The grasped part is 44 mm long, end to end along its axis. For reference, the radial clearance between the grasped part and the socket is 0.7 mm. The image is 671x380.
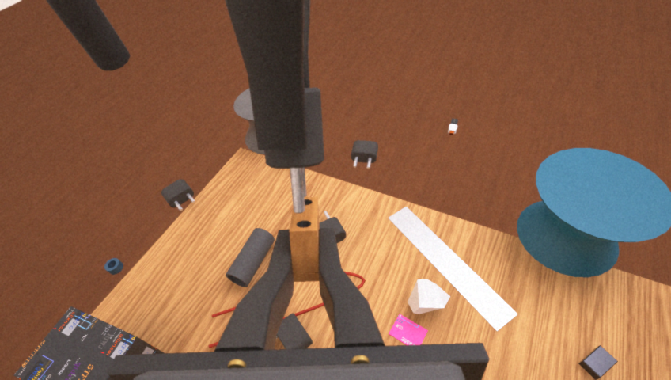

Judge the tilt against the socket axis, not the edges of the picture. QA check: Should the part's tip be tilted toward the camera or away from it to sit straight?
The tip should be tilted 8° away from the camera.
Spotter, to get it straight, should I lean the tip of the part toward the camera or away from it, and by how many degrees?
Away from the camera, 8°
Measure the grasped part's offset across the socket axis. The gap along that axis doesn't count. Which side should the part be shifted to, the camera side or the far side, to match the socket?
The far side, 2 mm.
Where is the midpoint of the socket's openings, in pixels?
[304, 212]
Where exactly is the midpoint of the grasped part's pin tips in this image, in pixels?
[300, 203]
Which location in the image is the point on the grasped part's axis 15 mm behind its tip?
[297, 167]
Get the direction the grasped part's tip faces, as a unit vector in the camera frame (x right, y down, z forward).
[0.05, 0.95, 0.31]
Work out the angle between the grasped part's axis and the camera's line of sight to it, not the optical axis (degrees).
72
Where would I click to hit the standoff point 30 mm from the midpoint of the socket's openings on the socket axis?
[300, 142]
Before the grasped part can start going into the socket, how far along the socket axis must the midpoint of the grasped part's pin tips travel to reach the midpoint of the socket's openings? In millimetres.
5 mm
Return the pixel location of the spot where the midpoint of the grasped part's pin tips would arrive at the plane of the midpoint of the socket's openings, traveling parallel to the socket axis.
[301, 214]
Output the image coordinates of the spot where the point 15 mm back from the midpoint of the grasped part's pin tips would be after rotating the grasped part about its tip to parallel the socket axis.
[298, 169]
